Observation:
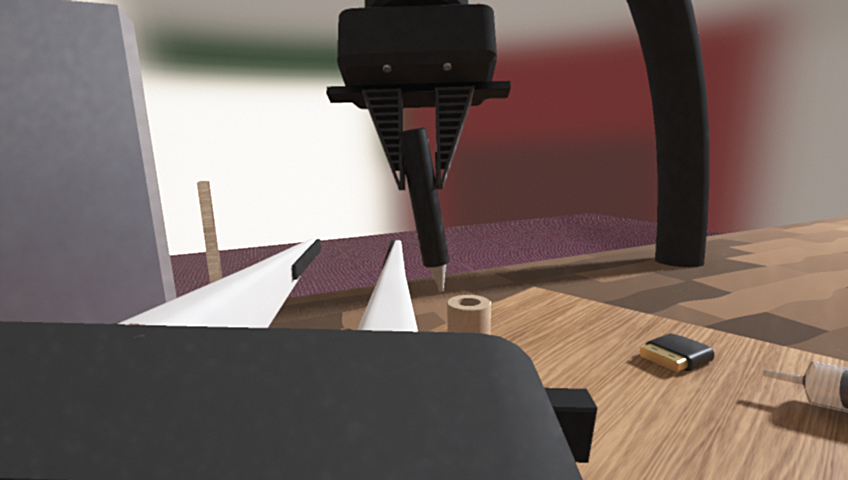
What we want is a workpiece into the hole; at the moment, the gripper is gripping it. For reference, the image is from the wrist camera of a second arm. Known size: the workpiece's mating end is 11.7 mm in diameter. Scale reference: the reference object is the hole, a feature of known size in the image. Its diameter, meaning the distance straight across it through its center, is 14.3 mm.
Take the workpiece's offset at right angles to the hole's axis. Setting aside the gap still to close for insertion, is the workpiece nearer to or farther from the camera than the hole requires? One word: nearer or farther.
farther

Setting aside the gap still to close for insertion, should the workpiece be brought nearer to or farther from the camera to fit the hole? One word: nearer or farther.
nearer

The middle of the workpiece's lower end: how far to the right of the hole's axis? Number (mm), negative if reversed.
-16
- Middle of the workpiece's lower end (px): [441, 290]
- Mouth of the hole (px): [468, 301]
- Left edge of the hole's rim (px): [456, 301]
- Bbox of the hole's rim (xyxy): [456, 297, 480, 306]
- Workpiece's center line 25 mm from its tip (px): [434, 251]
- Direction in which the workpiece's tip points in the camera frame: [0.18, 0.96, 0.19]

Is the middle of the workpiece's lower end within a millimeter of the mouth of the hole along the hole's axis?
No
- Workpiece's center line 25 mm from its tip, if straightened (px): [440, 250]
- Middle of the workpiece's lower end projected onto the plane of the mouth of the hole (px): [441, 298]
